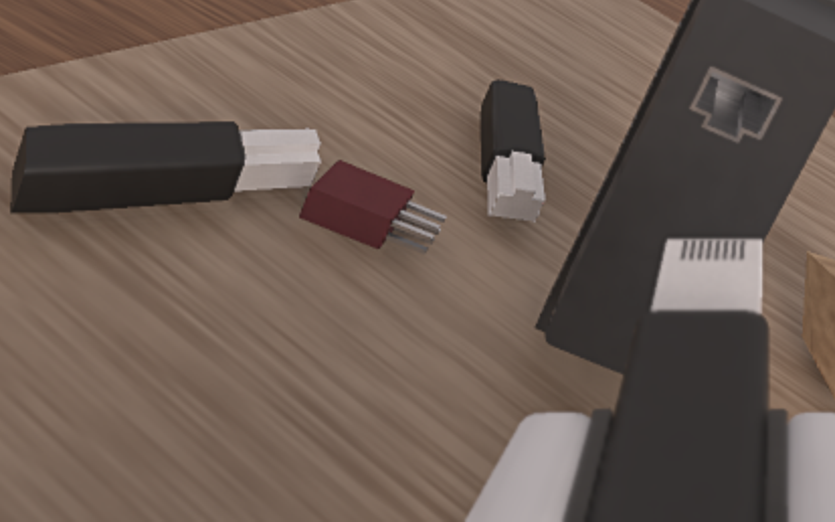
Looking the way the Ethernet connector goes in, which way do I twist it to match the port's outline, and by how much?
Clockwise, 25.9°
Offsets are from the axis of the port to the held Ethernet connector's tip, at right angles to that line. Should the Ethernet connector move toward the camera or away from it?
toward
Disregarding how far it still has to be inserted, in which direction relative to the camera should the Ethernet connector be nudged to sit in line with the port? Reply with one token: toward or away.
toward
